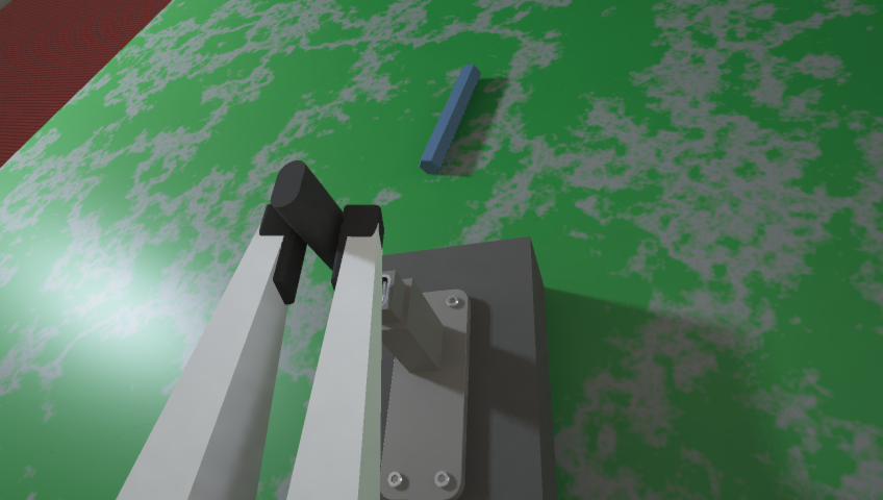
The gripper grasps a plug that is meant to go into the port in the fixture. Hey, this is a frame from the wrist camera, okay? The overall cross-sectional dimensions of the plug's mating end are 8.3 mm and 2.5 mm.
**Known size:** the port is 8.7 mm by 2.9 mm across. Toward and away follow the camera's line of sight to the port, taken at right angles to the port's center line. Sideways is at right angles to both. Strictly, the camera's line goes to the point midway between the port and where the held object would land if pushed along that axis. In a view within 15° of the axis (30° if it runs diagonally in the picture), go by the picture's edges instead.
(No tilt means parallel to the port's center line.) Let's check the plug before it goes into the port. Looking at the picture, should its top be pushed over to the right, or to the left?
Right
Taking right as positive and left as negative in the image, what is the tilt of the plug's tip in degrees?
1.6°
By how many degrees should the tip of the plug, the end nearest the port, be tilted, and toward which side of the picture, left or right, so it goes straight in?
1.6° to the left
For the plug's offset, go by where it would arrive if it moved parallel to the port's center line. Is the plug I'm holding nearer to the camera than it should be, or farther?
It's nearer than it should be.
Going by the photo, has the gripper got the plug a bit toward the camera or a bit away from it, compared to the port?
A bit toward the camera, 0.8 mm.
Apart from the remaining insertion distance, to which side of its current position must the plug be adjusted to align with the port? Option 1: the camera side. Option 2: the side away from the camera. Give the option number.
2
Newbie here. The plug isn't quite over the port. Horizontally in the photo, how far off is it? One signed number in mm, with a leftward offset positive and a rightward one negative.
+0.8 mm
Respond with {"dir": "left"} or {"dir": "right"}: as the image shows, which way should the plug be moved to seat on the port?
{"dir": "right"}
